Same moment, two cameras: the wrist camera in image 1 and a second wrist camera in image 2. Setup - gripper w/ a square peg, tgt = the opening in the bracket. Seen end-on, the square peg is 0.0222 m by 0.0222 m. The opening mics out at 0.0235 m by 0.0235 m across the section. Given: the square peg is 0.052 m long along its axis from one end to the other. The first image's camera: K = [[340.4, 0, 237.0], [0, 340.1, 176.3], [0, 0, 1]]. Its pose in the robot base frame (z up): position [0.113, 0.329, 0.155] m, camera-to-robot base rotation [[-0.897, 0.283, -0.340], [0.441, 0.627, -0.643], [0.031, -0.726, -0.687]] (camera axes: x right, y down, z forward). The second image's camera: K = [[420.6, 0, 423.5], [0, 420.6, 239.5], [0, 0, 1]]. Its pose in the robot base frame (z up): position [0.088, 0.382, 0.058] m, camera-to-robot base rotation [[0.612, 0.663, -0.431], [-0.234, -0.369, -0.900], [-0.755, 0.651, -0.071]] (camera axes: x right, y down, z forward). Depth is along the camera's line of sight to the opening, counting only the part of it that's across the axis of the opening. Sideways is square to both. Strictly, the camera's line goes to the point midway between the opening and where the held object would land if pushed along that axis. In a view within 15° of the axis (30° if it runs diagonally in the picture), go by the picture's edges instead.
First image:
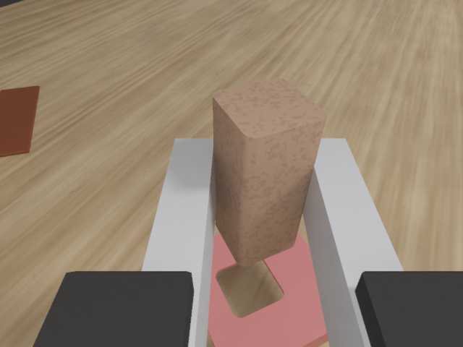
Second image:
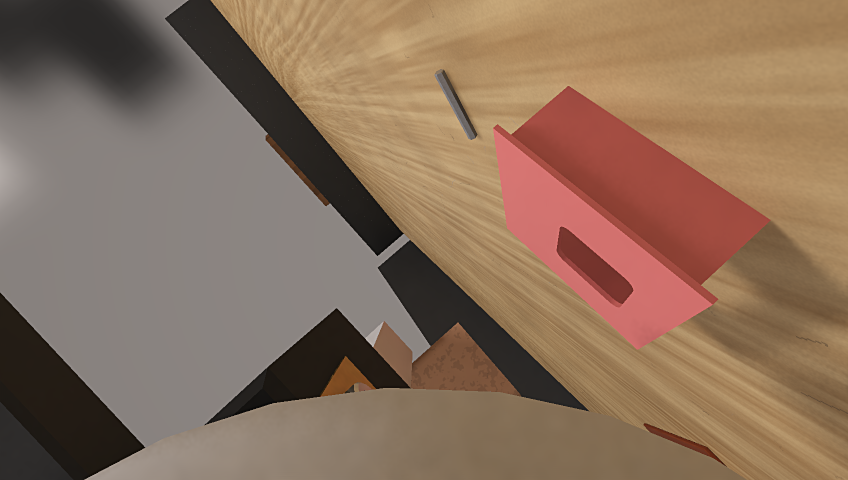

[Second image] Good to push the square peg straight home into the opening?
Yes. It's lined up and straight, so push it straight in.
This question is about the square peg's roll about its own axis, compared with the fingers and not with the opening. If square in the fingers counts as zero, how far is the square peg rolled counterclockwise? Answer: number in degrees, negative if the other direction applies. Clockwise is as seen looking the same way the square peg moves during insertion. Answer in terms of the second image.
26
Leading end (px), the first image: (254, 232)
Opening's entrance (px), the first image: (249, 284)
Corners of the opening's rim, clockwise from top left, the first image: (212, 272), (259, 253), (287, 296), (236, 320)
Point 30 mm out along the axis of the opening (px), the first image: (253, 242)
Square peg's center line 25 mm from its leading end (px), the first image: (259, 181)
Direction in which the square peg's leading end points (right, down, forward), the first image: [-0.03, 0.73, 0.69]
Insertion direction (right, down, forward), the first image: [-0.03, 0.73, 0.69]
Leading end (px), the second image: (490, 360)
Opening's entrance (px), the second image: (590, 268)
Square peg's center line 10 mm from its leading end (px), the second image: (462, 385)
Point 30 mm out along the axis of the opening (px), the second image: (508, 342)
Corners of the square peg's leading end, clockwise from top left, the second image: (456, 320), (519, 393), (521, 396), (468, 335)
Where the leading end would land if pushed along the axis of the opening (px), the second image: (591, 269)
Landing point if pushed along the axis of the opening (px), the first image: (248, 284)
